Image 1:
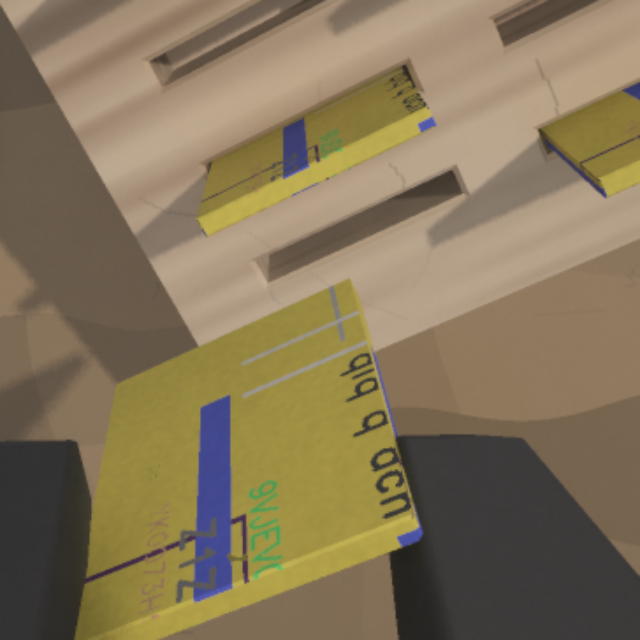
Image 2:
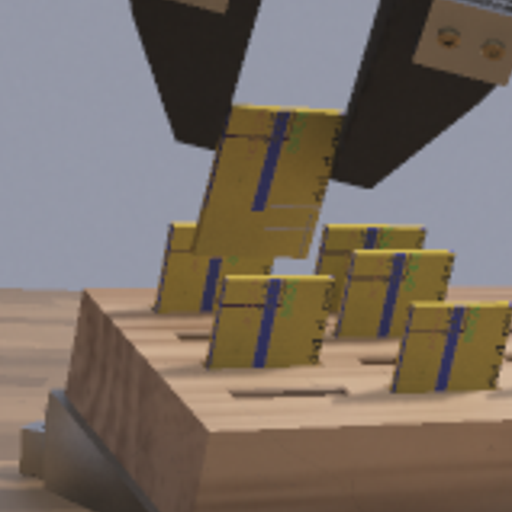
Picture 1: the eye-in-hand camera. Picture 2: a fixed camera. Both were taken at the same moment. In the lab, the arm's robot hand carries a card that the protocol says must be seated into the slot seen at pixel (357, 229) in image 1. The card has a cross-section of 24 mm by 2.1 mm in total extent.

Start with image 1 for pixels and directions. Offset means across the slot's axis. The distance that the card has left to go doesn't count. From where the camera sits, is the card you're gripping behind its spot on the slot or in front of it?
Behind
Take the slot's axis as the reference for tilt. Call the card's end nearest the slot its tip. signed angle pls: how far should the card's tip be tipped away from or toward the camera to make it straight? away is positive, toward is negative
+5°
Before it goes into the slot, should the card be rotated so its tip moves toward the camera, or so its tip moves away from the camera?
It should be rotated so its tip moves away from the camera.
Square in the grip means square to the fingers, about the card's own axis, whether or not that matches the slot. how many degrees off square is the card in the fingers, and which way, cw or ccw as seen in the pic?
26° ccw
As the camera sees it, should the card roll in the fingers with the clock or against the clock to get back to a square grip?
with the clock
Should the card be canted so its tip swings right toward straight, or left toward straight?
Right
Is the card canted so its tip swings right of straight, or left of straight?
Left
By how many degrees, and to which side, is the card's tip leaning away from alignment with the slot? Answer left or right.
3 degrees, left
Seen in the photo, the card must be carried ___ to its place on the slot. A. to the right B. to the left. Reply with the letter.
A
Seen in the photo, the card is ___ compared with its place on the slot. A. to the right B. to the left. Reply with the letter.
B
